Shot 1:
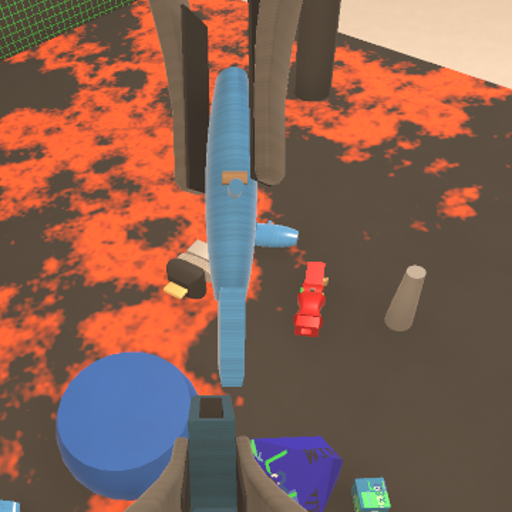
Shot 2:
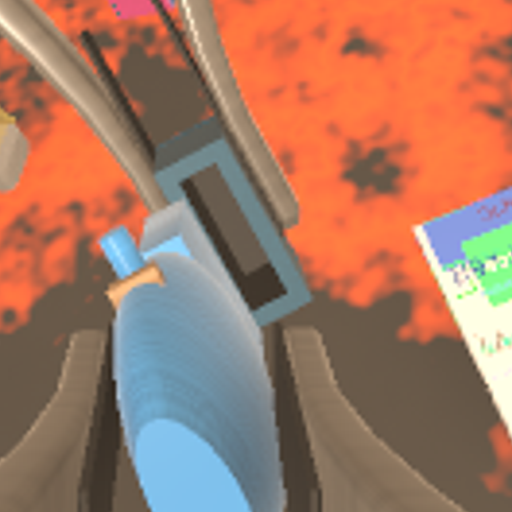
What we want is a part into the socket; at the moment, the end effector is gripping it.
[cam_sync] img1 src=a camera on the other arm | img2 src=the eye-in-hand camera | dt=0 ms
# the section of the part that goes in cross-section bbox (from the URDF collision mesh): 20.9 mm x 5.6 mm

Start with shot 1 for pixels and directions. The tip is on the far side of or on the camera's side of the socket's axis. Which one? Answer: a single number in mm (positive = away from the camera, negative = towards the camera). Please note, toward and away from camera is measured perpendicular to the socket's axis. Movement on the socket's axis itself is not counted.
0.4
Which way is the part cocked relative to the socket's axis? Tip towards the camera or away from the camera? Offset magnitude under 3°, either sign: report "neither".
neither
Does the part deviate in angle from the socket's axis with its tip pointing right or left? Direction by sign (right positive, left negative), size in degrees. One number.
-1
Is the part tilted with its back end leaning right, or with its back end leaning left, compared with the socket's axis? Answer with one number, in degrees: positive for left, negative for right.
-1
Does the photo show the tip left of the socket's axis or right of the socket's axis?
right
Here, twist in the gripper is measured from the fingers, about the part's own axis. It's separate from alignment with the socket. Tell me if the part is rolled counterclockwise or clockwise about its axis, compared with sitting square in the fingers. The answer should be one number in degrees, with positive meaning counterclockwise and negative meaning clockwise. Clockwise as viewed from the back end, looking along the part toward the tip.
28
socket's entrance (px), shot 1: x=211, y=406
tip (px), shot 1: x=229, y=379
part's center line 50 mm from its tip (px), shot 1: x=230, y=176
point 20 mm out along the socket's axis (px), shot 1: x=209, y=329
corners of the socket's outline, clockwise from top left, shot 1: x=200, y=397, x=221, y=397, x=223, y=417, x=199, y=418
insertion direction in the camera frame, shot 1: [0.03, 0.99, 0.14]
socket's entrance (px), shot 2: x=233, y=237
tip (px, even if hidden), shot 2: x=204, y=268
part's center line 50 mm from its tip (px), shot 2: x=200, y=406
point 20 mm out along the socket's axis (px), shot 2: x=239, y=275
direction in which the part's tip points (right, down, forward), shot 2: [0.07, -0.14, 0.99]
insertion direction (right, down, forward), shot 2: [0.04, -0.13, 0.99]
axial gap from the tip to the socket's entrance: 7.0 mm
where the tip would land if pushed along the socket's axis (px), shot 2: x=203, y=256
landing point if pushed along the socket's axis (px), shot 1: x=230, y=406
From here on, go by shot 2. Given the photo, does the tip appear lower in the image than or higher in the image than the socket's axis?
lower
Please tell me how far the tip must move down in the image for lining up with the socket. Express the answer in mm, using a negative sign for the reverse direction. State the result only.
-2.7
